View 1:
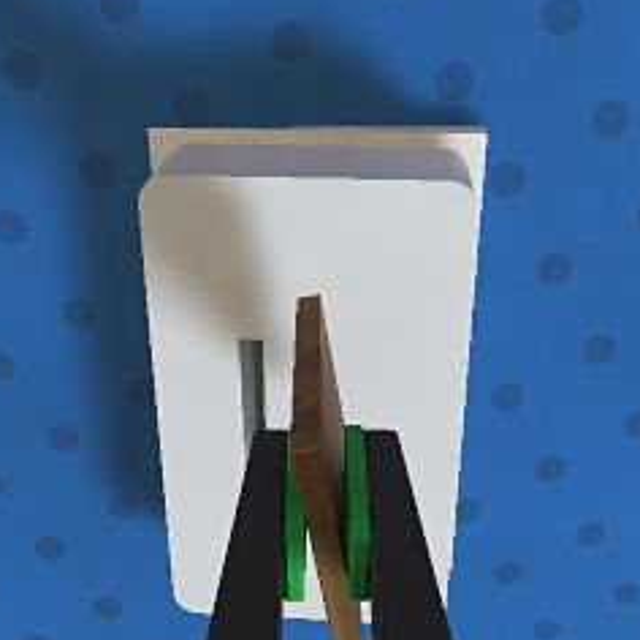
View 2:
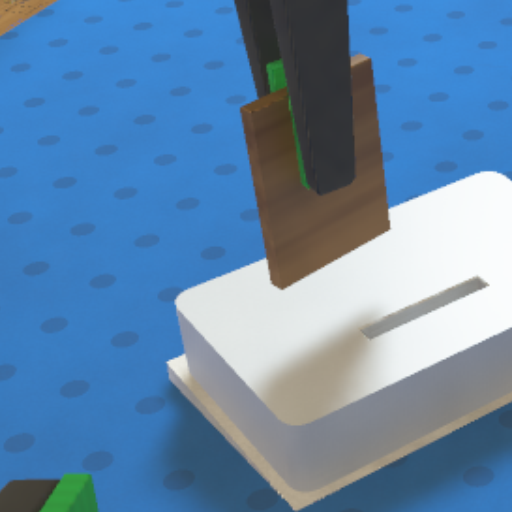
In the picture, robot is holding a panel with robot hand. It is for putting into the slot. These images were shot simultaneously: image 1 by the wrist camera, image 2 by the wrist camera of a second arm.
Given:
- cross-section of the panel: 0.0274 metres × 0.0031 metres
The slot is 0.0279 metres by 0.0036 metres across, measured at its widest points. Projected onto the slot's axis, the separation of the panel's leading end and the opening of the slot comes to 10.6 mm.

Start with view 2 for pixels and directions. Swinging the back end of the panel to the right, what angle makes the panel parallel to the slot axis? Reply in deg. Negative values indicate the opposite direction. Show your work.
Leading end at (332, 256)
10 mm back along its center line: (326, 212)
If it were straight, that would be at (328, 214)
The difference has a component of 1.9 px to the left
At about 5.39 px/mm, that's 1.9 / 5.39 = 0.4 mm
Its back end leans asin(0.4 / 10) = 2° that way, so its leading end points to the right
=> 2
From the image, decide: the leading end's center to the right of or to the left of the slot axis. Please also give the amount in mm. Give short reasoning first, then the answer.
Leading end at (332, 256), slot at (425, 306)
Gap along the axis ≈ 10.6 mm
Pushed straight in, it lands at (337, 299)
Its miss has a component of 87.4 px to the left
Scale that way ≈ 5.11 px/mm
Offset = 87.4 / 5.11 = 17.1 mm
=> left, 17.1 mm
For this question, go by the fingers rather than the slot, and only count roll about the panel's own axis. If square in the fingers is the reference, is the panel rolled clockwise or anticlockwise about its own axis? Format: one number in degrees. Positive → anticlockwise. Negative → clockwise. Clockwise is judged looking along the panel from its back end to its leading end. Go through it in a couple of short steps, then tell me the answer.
Across its leading end, its midline runs from (276, 287) to (385, 227)
Square in the fingers, that would run from (269, 282) to (392, 232)
So it's rolled about 10° anticlockwise
=> 10
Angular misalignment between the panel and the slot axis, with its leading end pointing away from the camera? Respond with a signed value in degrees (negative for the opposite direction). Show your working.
If it were straight, the panel would be seen about 53° from end-on
It's seen about 57° from end-on
Its back end leans 57 - 53 = 4° further from the camera, so its leading end points nearer to the camera
=> -4
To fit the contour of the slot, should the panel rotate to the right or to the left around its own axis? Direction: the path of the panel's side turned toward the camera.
left
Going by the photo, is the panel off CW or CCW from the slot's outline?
It's off 10° CCW.
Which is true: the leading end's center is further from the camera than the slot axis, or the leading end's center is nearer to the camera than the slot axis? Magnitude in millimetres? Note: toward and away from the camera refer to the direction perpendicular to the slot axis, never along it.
further, 4.0 mm
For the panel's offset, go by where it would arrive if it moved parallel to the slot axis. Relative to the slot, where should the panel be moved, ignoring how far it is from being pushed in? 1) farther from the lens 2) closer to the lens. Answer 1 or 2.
2
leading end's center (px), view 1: (326, 384)
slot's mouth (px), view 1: (253, 420)
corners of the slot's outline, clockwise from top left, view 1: (238, 340), (262, 341), (267, 494), (245, 493)
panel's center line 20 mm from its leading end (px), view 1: (327, 466)
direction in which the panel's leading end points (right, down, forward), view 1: [0.00, -0.46, 0.89]
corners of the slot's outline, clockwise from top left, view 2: (360, 328), (477, 276), (487, 285), (370, 338)
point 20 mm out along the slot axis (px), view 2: (421, 223)
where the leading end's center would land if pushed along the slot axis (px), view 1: (330, 350)
